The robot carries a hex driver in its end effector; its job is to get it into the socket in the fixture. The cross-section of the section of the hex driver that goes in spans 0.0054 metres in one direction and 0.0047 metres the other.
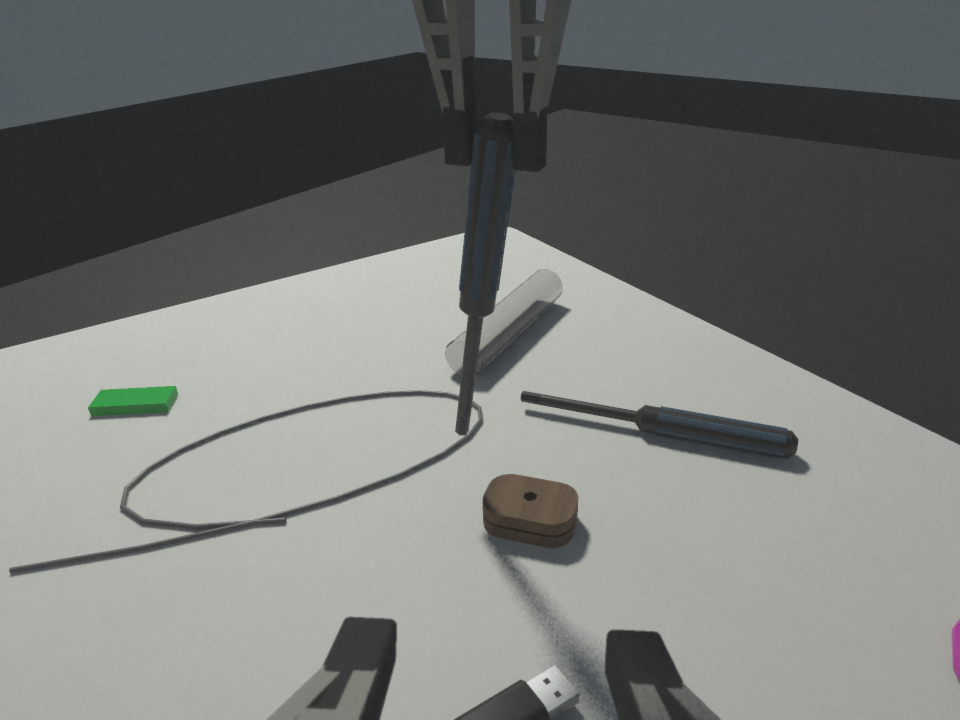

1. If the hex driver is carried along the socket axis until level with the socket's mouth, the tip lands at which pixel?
(464, 472)
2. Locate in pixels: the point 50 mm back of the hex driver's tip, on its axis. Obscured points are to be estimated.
(474, 327)
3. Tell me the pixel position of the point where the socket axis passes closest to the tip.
(530, 454)
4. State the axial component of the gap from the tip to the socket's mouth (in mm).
20.2 mm
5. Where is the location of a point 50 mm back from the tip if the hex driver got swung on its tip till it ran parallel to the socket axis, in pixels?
(455, 318)
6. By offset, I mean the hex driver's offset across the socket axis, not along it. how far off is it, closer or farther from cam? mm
farther, 16.0 mm
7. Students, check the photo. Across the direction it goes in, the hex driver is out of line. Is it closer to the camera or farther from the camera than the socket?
Farther
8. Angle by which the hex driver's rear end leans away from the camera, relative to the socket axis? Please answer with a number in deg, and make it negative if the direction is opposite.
-7
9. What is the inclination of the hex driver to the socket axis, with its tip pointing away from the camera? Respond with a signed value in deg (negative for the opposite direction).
7
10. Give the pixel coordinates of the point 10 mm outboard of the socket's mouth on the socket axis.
(530, 476)
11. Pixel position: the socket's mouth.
(530, 496)
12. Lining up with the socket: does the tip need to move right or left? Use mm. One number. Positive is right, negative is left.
26.1
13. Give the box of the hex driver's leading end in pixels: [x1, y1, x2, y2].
[455, 427, 468, 435]
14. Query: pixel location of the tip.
(461, 431)
